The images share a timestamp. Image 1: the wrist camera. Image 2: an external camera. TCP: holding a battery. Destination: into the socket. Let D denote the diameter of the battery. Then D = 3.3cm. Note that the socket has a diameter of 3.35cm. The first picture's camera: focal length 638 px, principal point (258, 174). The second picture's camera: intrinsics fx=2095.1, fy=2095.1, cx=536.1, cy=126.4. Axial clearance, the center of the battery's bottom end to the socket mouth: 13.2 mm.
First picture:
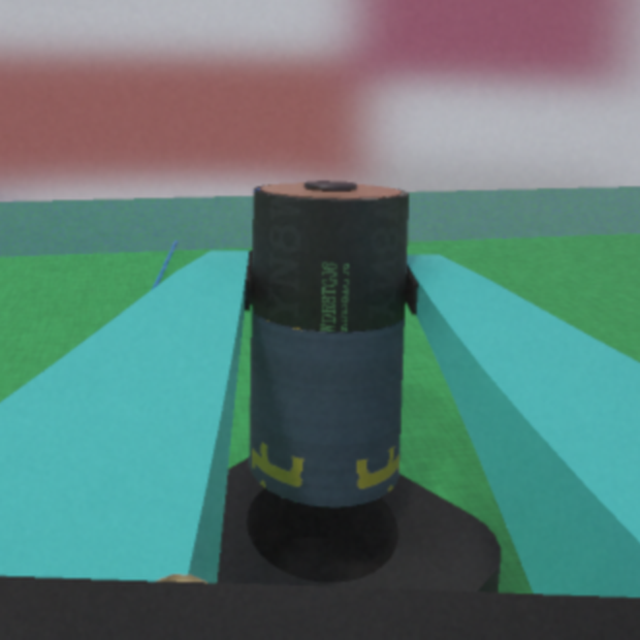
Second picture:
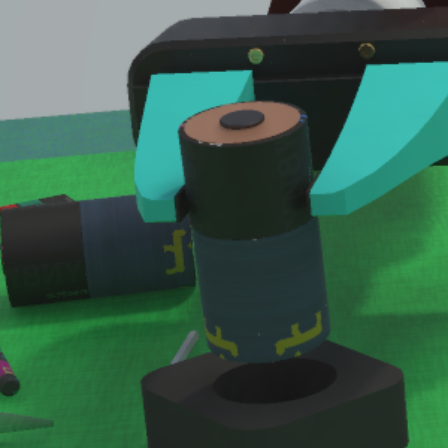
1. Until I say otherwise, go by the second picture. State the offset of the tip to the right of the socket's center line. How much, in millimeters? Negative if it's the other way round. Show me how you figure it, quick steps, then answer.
Tip at (269, 335), socket at (274, 380)
Gap along the axis ≈ 13.2 mm
Pushed straight in, it lands at (273, 382)
Its miss has a component of 1.3 px left
Scale that way ≈ 3.76 px/mm
Offset = 1.3 / 3.76 = 0.3 mm
Answer: -0.3
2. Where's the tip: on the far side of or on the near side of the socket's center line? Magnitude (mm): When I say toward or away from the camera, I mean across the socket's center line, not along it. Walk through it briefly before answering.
The second picture: tip at (269, 335), socket at (274, 380)
The first picture: tip at (323, 463), socket at (321, 521)
Let g be the gap along the axis, d the offset away from the second picture's camera, and s the offset to the right in the second picture
s ≈ -0.3 mm
In the second picture it looks 11.9 mm out along the axis: 0.94 g + 0.35 d = 11.9
In the first picture it looks 11.2 mm out along the axis: 0.77 g - 0.6 d - 0.2 s = 11.2
Solving: g = 13.2 mm, d = -1.6 mm
Answer: 1.6 mm to the near side
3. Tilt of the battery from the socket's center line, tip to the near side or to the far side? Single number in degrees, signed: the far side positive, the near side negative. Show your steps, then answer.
If it were straight, the battery would be seen about 71° from end-on
It's seen about 64° from end-on
Its top leans 71 - 64 = 7° to the near side, so its tip points to the far side
Answer: +7
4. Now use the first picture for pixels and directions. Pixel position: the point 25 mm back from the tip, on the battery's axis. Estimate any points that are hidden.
(326, 353)
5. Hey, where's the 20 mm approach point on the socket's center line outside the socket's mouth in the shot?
(324, 440)
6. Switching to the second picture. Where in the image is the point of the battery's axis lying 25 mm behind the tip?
(258, 250)
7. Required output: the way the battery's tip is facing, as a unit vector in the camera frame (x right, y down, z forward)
[0.07, 0.93, 0.35]
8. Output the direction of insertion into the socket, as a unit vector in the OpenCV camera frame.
[0.06, 0.97, 0.25]
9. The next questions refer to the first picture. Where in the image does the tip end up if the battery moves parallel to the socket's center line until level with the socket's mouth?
(321, 516)
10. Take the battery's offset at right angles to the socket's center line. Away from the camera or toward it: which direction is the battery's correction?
Toward the camera.
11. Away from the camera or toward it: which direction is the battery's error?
Away from the camera.
